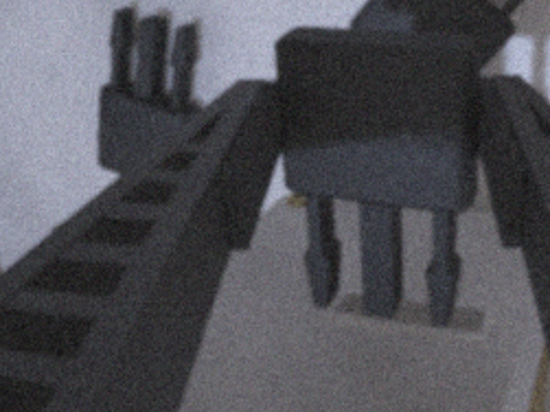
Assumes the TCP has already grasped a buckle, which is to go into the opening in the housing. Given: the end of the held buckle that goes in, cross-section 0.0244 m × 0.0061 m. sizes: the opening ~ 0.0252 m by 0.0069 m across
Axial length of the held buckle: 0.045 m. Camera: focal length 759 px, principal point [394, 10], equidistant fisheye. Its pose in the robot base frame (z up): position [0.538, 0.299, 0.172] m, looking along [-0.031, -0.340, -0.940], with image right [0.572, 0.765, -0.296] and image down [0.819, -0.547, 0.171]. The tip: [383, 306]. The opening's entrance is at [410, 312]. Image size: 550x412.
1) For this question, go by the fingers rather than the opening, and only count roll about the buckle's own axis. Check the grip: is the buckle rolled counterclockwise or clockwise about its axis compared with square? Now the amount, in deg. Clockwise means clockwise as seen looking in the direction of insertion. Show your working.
Across its tip, its midline runs from [319, 296] to [451, 316]
Square in the fingers, that would run from [315, 306] to [452, 305]
So it's rolled about 16° clockwise
So: Clockwise, 16 degrees
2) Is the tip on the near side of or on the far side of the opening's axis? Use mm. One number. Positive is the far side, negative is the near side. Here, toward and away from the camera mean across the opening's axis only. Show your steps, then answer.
Tip at [383, 306], opening at [410, 312]
Gap along the axis ≈ 5.3 mm
Pushed straight in, it lands at [384, 333]
Its miss has a component of 20.9 px to the near side
Scale that way ≈ 3.23 px/mm
Offset = 20.9 / 3.23 = 6.5 mm
So: -6.5
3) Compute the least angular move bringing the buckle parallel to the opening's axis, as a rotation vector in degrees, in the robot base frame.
[-2, -3, 1]
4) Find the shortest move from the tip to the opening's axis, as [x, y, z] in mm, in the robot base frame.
[1.3, 1.8, -7.5]
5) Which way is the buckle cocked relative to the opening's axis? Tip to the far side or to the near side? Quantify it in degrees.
Far side, 4 degrees
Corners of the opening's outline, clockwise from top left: [347, 291], [487, 310], [479, 332], [333, 311]
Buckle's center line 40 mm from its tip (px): [377, 70]
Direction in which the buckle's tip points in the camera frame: [0.02, 0.97, 0.24]
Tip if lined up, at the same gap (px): [410, 286]
